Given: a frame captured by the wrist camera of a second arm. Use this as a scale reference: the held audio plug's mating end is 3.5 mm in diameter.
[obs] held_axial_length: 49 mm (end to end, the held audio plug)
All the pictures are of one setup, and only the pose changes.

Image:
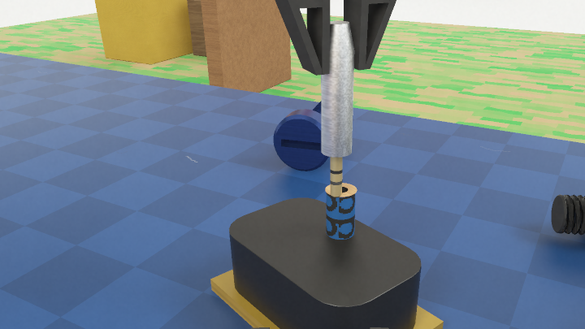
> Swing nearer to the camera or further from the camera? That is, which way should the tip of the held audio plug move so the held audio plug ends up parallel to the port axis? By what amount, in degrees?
0°

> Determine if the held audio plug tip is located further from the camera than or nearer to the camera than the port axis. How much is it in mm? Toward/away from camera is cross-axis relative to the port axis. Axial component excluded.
4.2 mm nearer

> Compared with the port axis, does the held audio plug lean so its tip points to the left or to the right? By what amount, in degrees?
0°
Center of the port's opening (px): [341, 189]

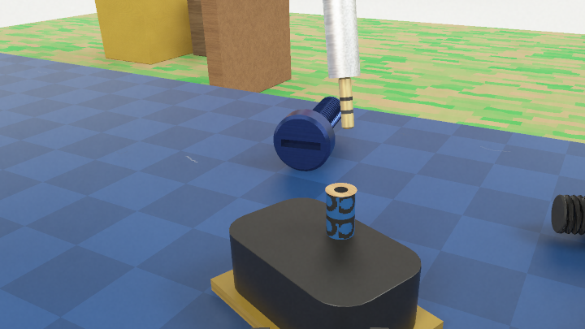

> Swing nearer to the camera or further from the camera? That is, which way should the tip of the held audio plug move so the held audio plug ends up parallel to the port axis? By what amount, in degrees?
12° further

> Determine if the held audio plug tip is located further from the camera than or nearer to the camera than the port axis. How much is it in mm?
3.7 mm nearer

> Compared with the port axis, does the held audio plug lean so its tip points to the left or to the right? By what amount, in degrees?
5° right
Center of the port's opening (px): [341, 189]

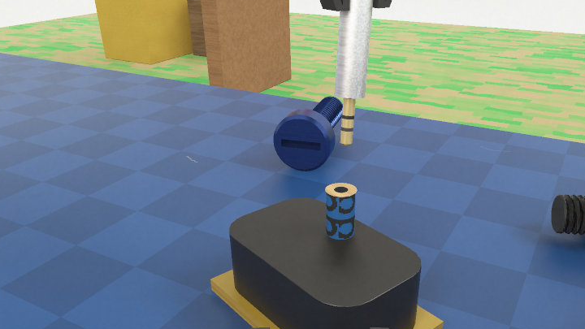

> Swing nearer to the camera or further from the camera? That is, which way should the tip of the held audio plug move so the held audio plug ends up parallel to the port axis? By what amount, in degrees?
8° further

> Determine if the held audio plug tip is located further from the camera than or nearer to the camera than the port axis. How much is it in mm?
0.7 mm further

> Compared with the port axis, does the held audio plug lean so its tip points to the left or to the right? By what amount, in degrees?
3° left
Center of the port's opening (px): [341, 189]
